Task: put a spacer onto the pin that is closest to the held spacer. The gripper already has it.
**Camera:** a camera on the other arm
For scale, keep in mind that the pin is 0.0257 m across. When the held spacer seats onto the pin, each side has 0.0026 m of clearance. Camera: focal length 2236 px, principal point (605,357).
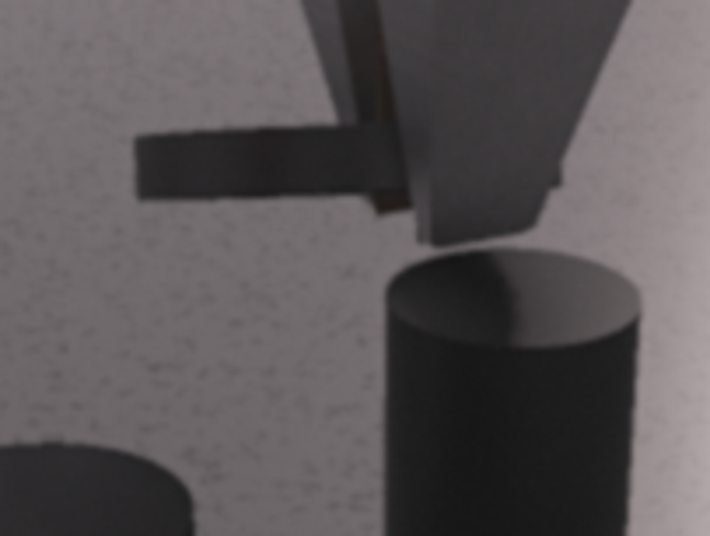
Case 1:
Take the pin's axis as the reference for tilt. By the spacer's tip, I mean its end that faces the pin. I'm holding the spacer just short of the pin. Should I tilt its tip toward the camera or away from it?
Away from the camera.
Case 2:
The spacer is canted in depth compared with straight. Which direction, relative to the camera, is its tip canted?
Toward the camera
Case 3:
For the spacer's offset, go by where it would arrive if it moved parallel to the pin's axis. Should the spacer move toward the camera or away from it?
toward
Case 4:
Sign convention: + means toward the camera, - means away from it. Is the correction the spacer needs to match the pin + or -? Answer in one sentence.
The correction is +.
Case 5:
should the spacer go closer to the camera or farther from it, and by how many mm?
closer to the camera, 6.9 mm
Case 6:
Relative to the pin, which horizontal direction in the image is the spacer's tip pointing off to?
Right
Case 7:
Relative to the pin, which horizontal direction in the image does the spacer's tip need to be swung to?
Left
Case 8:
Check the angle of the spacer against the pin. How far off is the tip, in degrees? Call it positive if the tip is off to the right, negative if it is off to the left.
+3.2°
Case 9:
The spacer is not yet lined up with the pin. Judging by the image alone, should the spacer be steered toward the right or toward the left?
Toward the right
